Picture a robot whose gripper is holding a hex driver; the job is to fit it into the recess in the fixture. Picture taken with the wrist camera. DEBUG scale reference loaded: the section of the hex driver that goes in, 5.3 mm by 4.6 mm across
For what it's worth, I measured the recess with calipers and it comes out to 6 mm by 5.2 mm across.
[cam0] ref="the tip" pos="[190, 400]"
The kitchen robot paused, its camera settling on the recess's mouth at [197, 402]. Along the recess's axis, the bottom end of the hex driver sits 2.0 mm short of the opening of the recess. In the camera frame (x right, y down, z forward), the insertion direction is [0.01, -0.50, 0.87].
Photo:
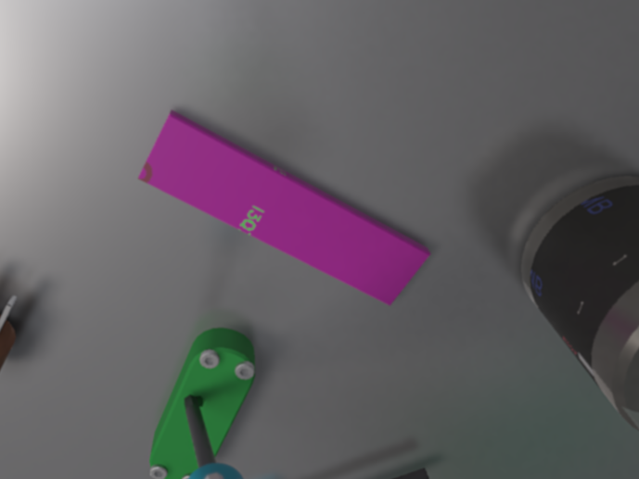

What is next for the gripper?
Swing the hex driver's rear end 8 deg to the left and 19 deg away from the viewer, pivoting on its tip. Roll it 21 deg clockwise, as seen from its rear end. Move the hex driver 3 mm to the right and 2 mm away from the viewer. Then push it straight in.
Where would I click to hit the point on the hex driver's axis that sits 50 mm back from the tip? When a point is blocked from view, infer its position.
[207, 465]
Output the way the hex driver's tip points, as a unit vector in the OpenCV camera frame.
[-0.18, -0.20, 0.96]
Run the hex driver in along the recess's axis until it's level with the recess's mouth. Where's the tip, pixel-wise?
[190, 397]
